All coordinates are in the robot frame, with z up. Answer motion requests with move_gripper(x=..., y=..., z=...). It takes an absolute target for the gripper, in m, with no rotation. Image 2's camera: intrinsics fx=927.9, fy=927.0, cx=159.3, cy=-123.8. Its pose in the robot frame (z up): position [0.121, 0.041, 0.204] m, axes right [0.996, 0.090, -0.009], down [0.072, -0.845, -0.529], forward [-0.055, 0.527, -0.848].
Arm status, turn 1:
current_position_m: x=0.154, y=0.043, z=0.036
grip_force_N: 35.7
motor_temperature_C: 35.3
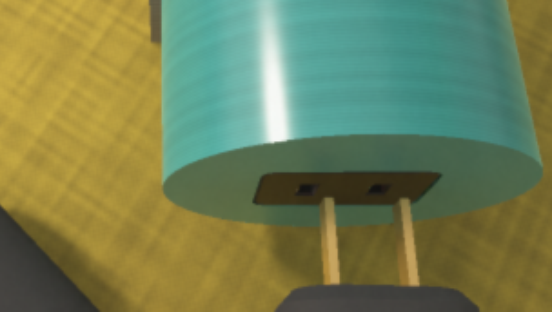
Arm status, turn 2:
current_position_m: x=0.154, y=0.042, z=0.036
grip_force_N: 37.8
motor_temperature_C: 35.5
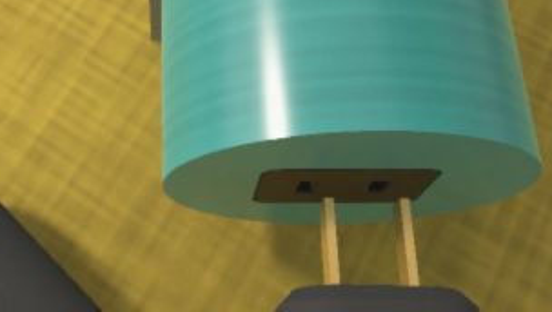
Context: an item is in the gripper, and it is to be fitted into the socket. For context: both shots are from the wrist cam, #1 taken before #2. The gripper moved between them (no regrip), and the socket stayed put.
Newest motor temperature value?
35.5 C

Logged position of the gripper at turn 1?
x=0.154, y=0.043, z=0.036
